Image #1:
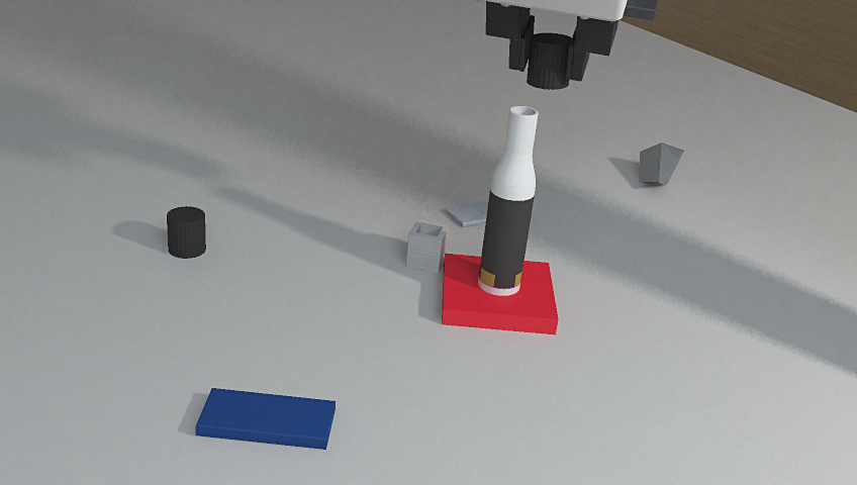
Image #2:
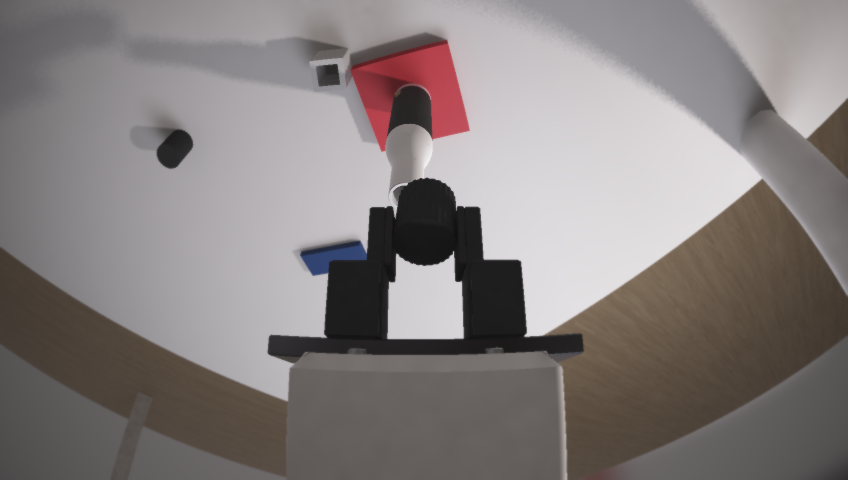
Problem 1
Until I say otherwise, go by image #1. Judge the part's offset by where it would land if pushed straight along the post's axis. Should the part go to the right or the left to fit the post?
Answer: It should go to the left.
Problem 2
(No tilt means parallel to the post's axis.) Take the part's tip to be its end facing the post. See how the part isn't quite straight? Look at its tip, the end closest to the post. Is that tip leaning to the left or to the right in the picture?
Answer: Right
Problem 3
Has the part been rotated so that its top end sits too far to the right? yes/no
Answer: no
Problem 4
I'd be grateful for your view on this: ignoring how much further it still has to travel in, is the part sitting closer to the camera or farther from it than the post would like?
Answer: farther
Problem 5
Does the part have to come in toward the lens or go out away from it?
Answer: in
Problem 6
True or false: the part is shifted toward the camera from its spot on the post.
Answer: False
